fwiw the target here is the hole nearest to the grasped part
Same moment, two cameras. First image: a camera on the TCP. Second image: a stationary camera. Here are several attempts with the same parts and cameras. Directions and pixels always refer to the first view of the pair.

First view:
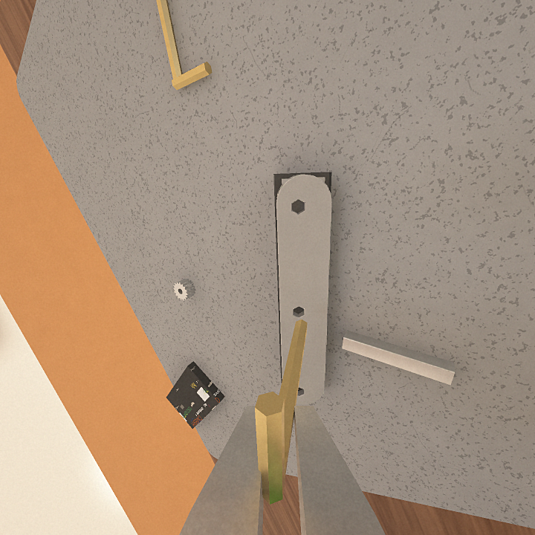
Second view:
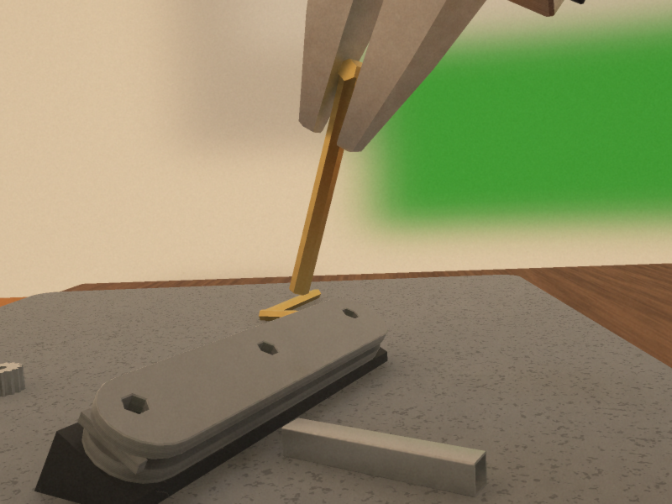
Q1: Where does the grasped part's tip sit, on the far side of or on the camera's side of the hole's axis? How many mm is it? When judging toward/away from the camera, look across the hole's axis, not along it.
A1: 6 mm to the camera's side

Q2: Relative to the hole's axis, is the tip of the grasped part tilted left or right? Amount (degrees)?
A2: 11 deg right

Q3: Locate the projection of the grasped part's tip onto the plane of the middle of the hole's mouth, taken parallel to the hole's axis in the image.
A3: (298, 304)

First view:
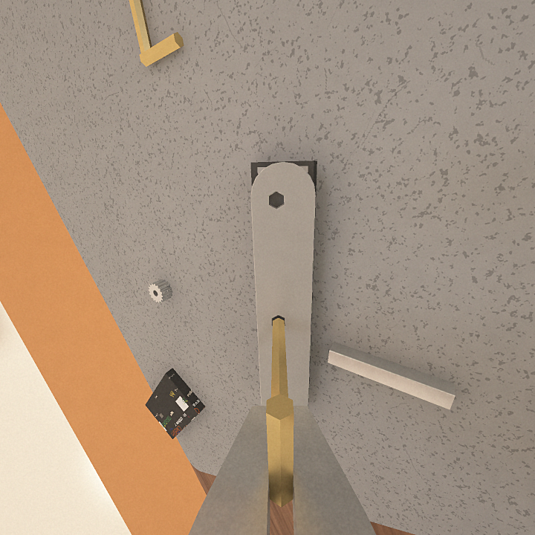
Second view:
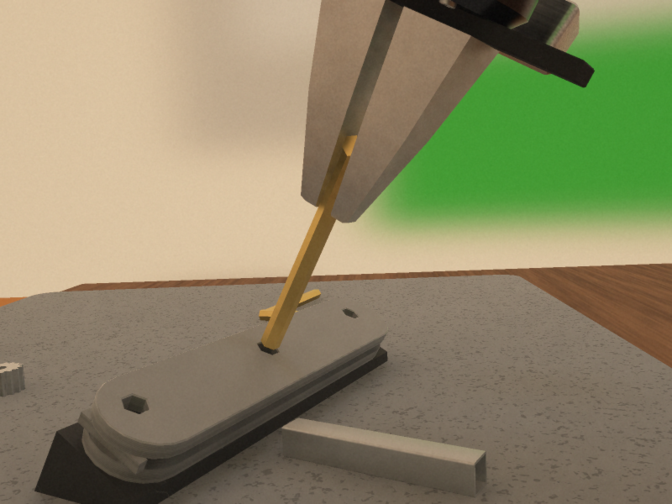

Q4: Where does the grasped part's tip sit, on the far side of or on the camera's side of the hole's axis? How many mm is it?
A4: 0 mm

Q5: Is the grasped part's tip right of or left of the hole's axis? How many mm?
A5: 0 mm

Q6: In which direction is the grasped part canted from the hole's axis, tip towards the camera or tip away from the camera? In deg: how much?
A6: 0 deg

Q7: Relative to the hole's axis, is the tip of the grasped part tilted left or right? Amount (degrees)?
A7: 0 deg

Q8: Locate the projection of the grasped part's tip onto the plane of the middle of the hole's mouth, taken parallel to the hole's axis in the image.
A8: (278, 321)

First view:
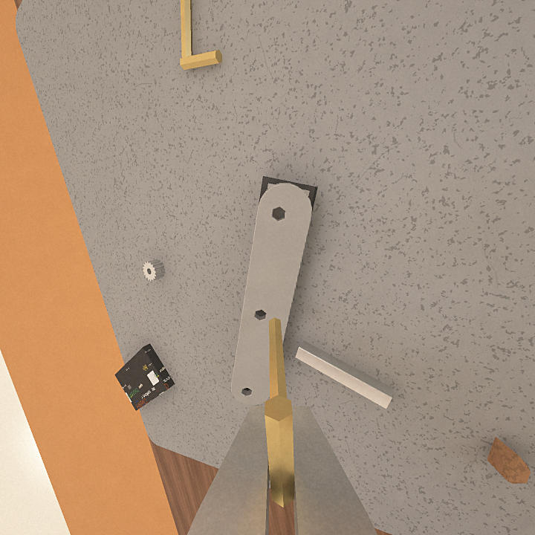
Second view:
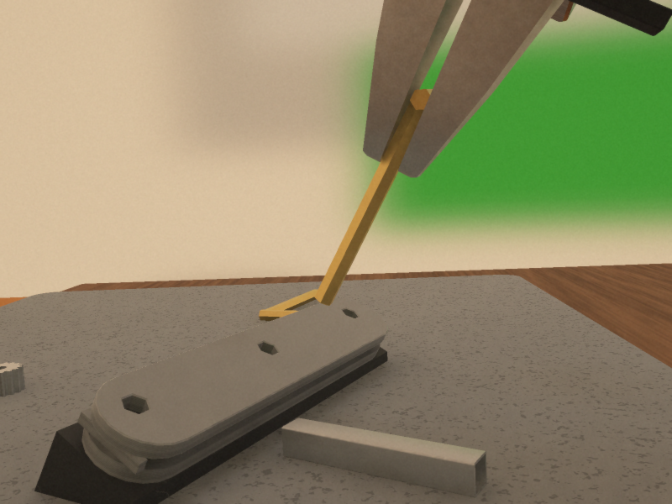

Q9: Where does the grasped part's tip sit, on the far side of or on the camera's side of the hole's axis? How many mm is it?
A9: 10 mm to the camera's side

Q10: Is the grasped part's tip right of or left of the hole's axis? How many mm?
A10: 9 mm right

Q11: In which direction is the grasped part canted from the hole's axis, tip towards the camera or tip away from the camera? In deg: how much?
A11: 0 deg

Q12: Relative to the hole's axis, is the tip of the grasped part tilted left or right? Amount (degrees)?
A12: 2 deg left

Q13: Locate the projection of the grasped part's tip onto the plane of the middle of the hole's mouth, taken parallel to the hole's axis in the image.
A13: (275, 302)

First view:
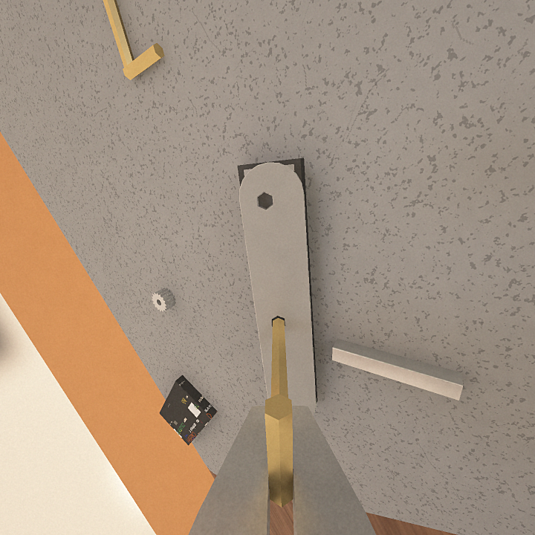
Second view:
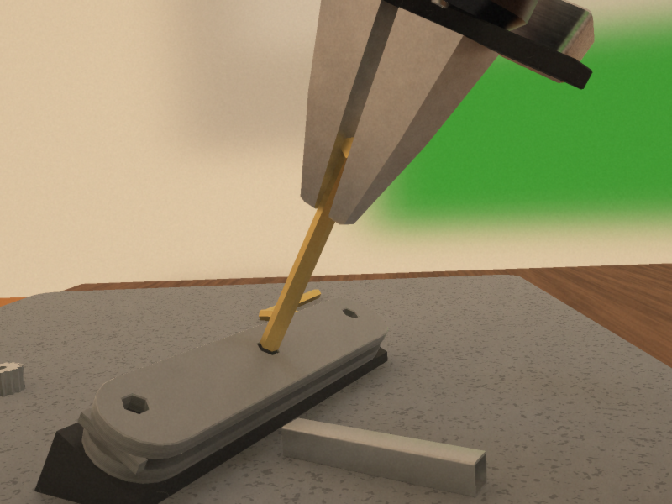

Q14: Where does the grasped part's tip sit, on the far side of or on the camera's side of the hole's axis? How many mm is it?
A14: 0 mm

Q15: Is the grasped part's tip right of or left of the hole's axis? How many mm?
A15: 0 mm

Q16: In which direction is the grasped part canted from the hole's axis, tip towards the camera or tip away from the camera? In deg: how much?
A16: 0 deg

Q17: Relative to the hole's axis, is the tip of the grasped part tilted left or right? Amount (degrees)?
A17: 0 deg

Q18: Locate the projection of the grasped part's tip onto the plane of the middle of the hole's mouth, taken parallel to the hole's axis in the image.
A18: (278, 322)

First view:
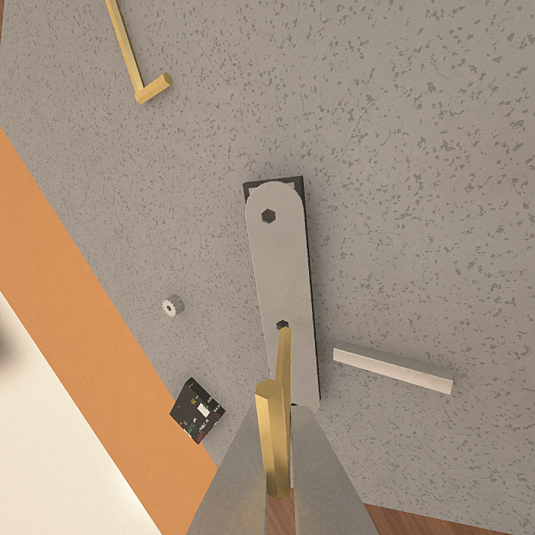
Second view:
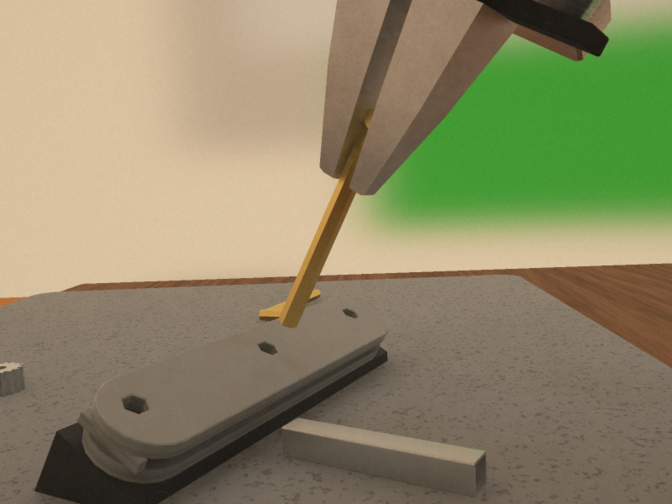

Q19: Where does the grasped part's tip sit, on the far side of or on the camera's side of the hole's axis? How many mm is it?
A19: 3 mm to the camera's side

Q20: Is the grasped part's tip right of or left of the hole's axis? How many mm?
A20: 2 mm right

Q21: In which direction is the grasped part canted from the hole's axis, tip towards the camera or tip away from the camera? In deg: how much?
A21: 6 deg away

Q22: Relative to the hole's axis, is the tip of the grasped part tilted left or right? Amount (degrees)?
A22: 3 deg right

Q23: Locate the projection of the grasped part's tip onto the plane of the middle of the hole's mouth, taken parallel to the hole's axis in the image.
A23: (285, 321)

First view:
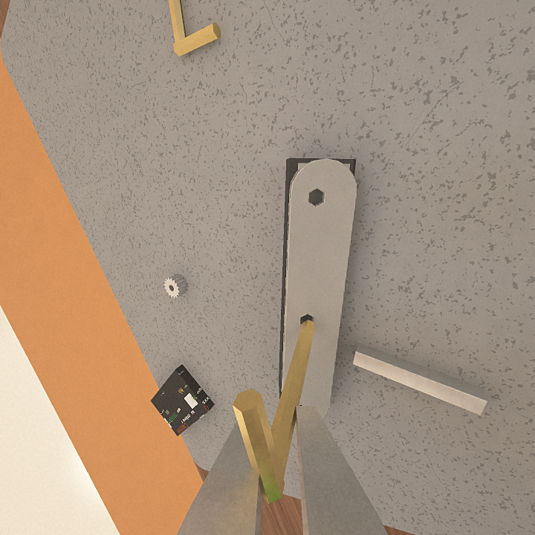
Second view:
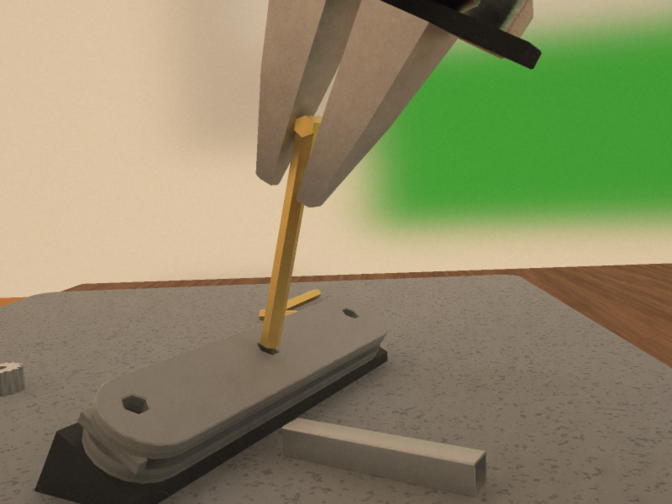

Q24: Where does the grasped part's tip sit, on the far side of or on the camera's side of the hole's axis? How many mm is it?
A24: 2 mm to the far side

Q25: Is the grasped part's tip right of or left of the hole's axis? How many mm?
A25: 0 mm

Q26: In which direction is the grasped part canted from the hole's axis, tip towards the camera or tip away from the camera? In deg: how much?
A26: 3 deg away

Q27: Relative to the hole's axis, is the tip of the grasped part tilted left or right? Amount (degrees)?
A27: 14 deg right

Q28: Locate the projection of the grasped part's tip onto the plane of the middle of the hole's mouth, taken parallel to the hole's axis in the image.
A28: (308, 323)
